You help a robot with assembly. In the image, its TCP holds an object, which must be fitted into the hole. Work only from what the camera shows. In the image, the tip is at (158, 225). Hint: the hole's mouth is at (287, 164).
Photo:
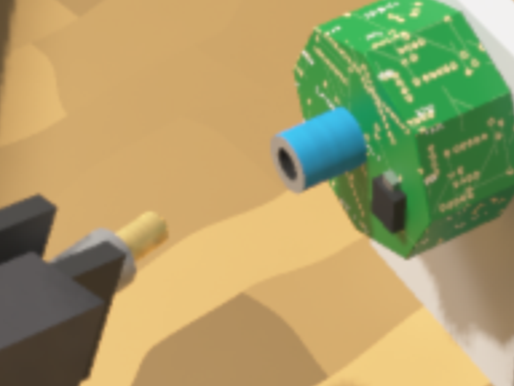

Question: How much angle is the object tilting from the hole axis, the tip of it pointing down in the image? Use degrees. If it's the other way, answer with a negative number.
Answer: -9

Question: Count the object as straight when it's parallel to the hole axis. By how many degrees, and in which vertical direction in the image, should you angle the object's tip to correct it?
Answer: 9° down

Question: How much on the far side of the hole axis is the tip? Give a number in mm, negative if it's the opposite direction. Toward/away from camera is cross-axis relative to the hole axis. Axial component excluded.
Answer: 0.8

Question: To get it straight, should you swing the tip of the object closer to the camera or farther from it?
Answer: closer
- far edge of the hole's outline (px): (280, 167)
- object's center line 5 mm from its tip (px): (137, 239)
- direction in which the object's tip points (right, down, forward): [0.65, -0.35, 0.67]
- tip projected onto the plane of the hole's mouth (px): (287, 168)
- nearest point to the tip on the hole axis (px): (158, 220)
